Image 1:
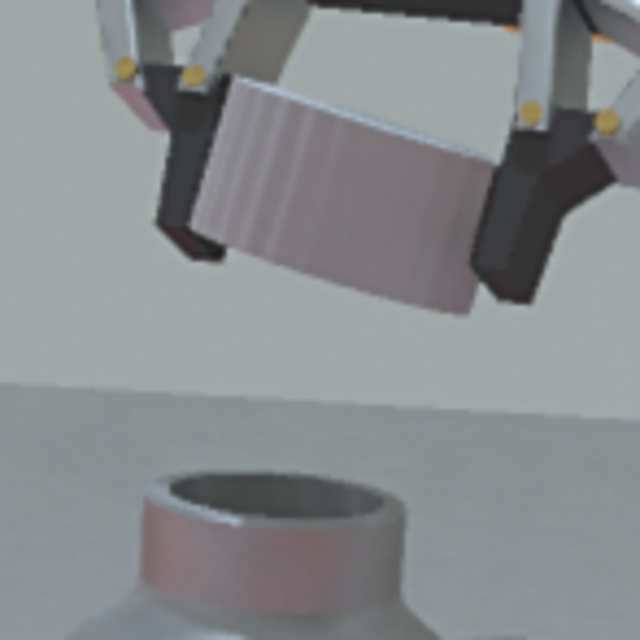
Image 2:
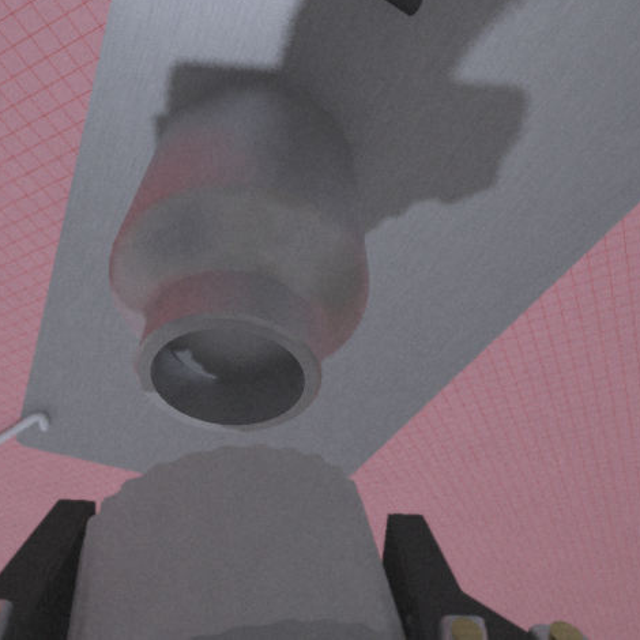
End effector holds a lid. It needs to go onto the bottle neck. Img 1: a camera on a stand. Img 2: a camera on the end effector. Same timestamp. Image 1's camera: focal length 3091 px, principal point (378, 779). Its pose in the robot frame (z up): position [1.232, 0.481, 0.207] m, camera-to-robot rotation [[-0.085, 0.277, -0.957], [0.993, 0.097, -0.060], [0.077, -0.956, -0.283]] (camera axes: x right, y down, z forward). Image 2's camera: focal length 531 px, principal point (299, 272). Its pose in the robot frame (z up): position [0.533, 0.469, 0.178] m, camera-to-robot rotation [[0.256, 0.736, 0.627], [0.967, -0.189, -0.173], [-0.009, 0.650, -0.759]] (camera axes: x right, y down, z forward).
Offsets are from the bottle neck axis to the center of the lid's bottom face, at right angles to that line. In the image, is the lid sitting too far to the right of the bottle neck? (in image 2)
Yes

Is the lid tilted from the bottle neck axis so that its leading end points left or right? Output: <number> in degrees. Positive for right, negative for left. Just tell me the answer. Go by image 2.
-10

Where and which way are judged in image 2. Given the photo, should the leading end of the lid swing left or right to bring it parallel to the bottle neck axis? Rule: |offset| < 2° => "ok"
Right

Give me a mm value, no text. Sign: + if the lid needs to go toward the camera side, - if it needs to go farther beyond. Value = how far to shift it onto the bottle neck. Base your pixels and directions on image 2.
-6.7

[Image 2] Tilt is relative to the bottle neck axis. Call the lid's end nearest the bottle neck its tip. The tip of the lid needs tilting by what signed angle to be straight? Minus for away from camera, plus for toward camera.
+9°

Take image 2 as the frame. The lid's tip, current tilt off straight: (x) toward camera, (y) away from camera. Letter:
y
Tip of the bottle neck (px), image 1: (276, 495)
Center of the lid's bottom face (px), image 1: (330, 270)
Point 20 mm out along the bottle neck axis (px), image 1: (283, 393)
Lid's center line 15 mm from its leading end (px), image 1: (353, 194)
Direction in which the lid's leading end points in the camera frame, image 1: [-0.30, 0.93, 0.23]
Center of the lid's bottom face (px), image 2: (229, 536)
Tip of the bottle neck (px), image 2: (228, 381)
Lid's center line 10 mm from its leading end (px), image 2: (233, 586)
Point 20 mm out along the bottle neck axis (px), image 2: (219, 446)
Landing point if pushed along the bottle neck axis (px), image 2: (247, 367)
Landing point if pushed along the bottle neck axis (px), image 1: (314, 494)
